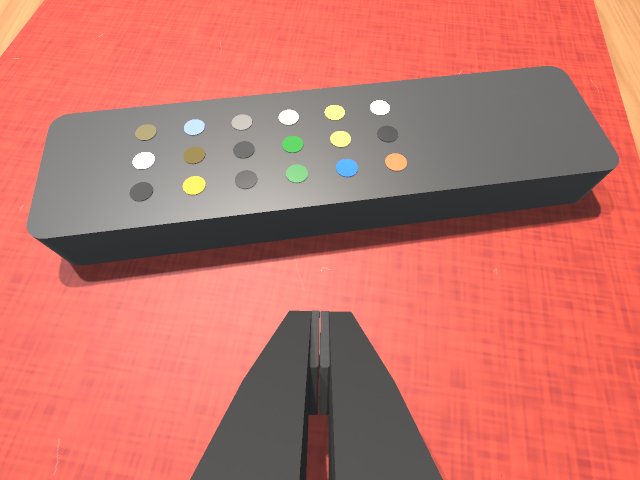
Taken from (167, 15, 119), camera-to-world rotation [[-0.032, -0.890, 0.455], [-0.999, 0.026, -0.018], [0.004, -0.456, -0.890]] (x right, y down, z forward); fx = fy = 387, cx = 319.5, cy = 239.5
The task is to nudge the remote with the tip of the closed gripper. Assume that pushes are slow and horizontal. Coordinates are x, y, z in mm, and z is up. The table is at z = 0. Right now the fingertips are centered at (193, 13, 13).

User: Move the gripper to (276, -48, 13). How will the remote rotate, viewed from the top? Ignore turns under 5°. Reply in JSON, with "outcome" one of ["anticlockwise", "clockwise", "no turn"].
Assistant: {"outcome": "anticlockwise"}

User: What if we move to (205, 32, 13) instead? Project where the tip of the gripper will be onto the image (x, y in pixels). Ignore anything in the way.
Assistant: (254, 290)

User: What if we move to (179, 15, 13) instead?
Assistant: (316, 387)

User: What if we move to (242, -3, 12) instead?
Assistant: (363, 185)
